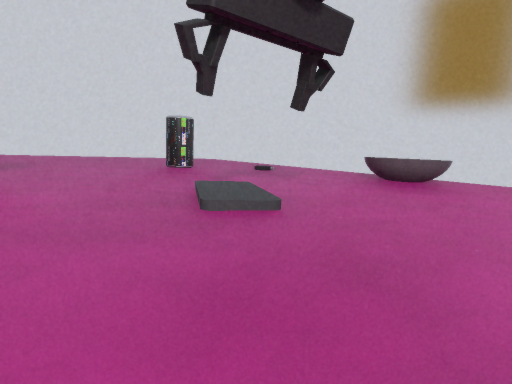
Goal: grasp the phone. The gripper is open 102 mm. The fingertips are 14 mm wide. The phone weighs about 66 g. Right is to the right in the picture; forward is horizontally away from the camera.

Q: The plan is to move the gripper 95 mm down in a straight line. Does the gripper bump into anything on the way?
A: Yes
